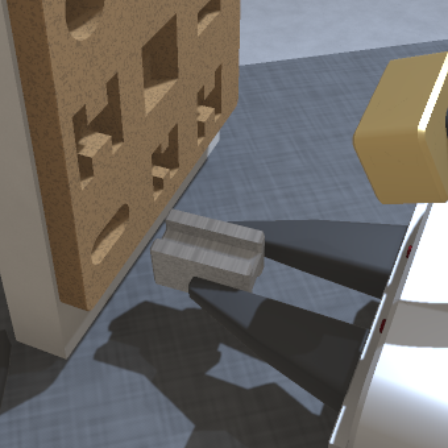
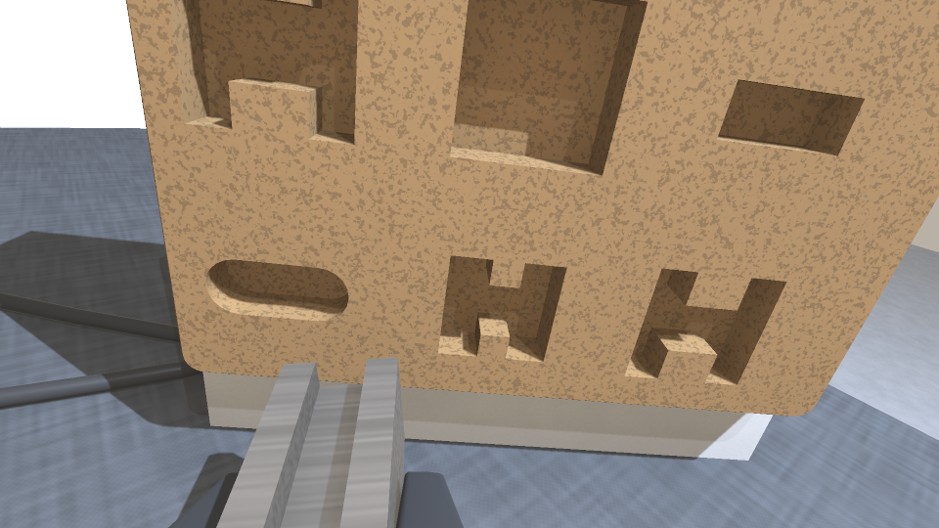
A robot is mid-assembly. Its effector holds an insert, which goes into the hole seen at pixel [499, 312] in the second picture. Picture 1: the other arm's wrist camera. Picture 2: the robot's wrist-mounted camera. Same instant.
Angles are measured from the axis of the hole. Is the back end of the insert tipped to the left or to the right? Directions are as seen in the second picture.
right

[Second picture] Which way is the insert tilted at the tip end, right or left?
Left

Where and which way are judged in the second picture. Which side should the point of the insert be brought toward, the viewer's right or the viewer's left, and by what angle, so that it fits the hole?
The viewer's right, 3°

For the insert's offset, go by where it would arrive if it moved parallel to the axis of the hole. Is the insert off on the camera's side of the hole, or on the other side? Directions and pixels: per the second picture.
the other side

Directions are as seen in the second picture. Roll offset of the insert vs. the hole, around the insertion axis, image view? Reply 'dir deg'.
ccw 8

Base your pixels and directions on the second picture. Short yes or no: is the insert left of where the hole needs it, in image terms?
Yes

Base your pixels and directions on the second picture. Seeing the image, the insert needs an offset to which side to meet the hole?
The right
